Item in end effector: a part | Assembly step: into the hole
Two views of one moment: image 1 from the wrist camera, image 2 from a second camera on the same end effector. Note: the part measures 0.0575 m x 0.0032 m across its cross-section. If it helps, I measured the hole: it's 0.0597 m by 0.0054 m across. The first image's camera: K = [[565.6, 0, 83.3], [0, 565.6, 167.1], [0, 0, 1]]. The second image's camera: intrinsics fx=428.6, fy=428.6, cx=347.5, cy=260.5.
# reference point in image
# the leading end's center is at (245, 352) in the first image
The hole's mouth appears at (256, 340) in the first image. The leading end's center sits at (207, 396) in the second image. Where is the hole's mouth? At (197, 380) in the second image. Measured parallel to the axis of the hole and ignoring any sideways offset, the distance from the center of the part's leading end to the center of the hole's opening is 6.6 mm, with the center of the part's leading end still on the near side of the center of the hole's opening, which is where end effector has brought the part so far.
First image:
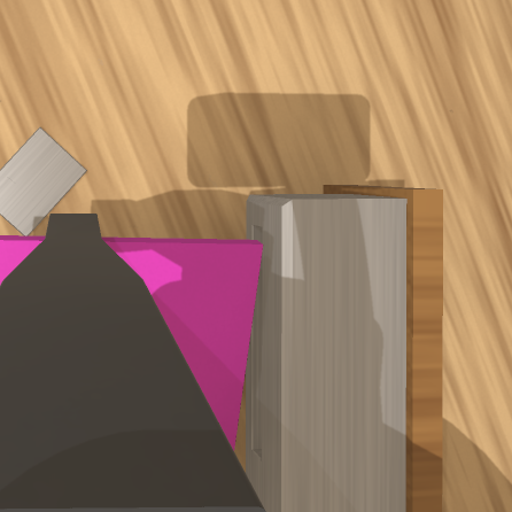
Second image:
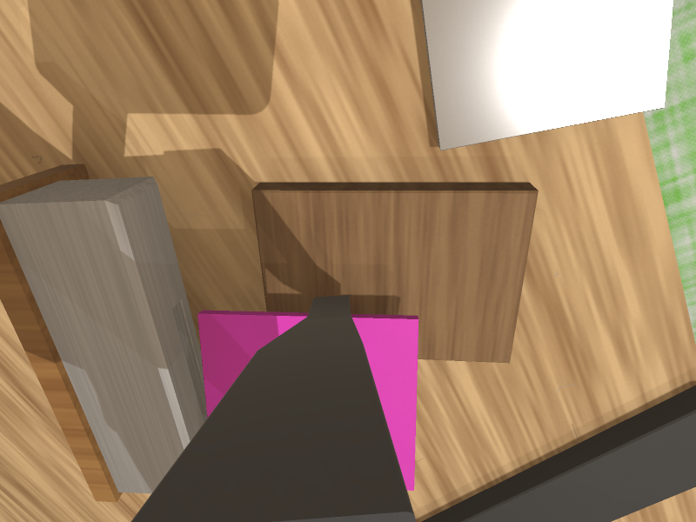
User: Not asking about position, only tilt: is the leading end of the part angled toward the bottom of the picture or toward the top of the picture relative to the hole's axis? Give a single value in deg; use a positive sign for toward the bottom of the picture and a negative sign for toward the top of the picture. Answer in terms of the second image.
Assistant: -1
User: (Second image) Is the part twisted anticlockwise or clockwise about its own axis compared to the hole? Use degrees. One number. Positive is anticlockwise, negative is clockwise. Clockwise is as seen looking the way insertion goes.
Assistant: -12
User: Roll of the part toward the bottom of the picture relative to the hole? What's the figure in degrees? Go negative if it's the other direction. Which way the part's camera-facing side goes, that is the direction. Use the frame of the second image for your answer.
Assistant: -12
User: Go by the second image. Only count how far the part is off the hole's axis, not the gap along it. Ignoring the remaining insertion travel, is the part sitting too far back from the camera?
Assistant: No.
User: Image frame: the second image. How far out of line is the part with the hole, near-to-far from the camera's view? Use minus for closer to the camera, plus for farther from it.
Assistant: -5.8 mm
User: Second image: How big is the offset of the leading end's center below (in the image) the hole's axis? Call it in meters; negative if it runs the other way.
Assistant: +0.0050
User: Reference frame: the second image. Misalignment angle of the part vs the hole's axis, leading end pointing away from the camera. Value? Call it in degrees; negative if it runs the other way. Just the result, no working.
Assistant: -1
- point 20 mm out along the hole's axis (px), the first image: (183, 344)
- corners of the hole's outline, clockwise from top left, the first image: (252, 225), (261, 228), (261, 459), (251, 449)
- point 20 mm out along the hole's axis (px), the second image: (254, 381)
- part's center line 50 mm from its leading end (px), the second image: (362, 403)
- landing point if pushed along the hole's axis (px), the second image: (187, 396)
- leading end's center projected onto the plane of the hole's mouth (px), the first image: (270, 351)
